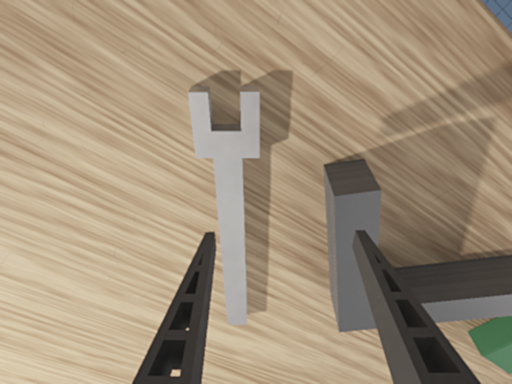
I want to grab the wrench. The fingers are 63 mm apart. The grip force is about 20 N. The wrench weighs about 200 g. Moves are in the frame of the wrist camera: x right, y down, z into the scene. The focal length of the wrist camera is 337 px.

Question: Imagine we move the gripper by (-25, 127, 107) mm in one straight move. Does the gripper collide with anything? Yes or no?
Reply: No
